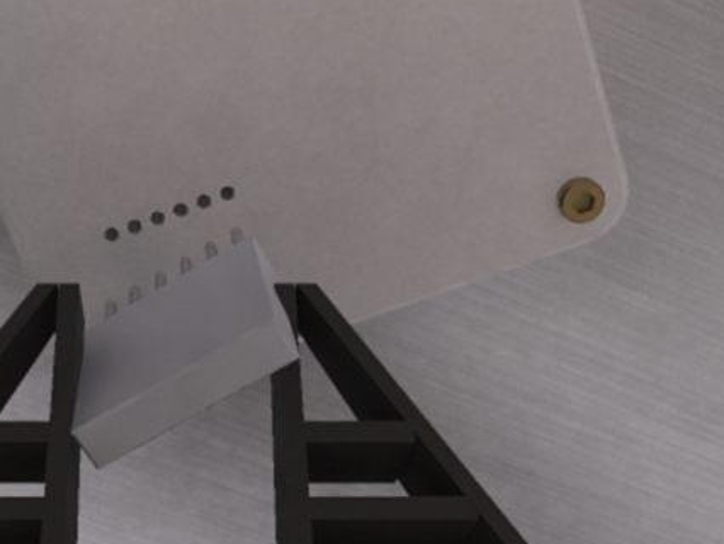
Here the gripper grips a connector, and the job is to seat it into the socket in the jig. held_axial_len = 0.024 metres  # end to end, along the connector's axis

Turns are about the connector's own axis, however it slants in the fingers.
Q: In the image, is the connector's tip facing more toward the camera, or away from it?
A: away
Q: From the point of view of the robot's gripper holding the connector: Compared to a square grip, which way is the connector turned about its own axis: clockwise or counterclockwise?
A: counterclockwise
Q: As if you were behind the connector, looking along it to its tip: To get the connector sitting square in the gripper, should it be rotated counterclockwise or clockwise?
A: clockwise
